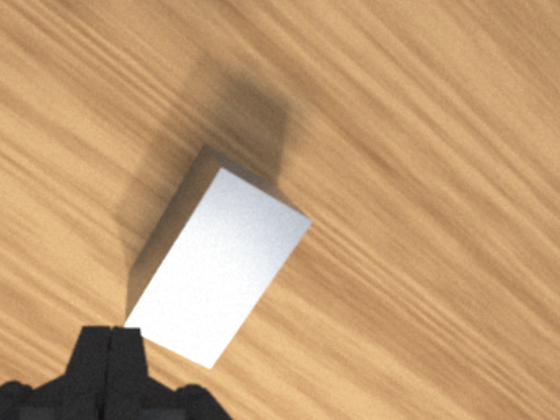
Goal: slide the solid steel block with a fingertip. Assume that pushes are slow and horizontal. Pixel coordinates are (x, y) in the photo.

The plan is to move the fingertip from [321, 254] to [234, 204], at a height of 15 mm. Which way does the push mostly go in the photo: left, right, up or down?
left

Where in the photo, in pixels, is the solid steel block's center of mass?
[206, 251]

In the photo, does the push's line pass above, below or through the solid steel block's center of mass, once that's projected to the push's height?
Above it

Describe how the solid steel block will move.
It slides, and turns counterclockwise by about 45° (seen from above).
